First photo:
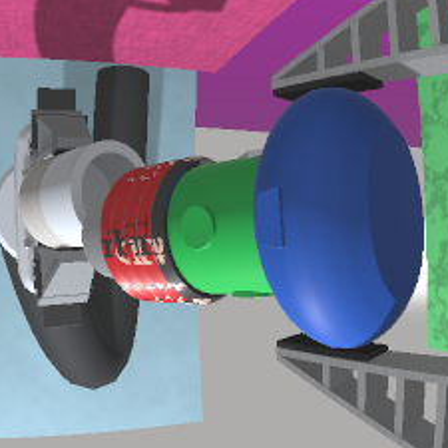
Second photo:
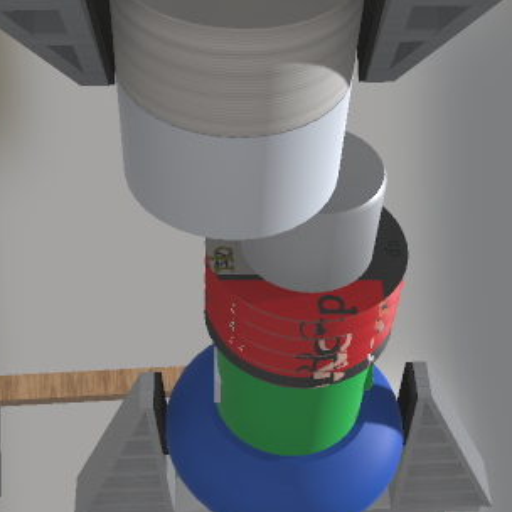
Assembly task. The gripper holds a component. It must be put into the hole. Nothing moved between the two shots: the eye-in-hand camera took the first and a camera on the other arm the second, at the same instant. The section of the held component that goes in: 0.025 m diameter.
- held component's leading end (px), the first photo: (112, 237)
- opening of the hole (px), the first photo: (114, 191)
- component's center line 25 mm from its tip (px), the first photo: (169, 232)
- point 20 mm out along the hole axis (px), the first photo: (154, 184)
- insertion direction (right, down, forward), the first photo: [-0.84, 0.07, 0.54]
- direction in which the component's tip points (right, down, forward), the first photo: [-0.85, 0.08, 0.52]
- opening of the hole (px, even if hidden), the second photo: (231, 162)
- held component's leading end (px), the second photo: (316, 167)
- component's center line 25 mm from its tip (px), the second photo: (303, 267)
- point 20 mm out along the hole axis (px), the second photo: (228, 248)
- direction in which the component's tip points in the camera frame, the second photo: [0.05, -0.65, -0.76]
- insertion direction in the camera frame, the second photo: [0.04, -0.63, -0.78]
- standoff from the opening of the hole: 7 mm
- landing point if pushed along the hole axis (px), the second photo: (320, 135)
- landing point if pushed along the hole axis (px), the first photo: (99, 238)
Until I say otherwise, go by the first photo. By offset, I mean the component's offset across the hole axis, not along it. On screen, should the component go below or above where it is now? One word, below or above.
above
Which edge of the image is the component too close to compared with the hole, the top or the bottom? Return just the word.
bottom
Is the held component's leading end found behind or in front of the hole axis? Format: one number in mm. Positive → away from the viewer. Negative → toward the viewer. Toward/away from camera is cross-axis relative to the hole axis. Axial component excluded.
-9
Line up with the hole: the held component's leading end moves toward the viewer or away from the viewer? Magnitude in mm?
9 mm away
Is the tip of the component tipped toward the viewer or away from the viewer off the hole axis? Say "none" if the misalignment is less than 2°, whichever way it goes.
none
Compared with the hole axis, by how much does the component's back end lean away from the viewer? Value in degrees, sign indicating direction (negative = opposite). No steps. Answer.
1.5
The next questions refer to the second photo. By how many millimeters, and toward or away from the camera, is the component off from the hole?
9 mm away from the camera.
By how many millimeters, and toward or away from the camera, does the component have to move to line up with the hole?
9 mm toward the camera.
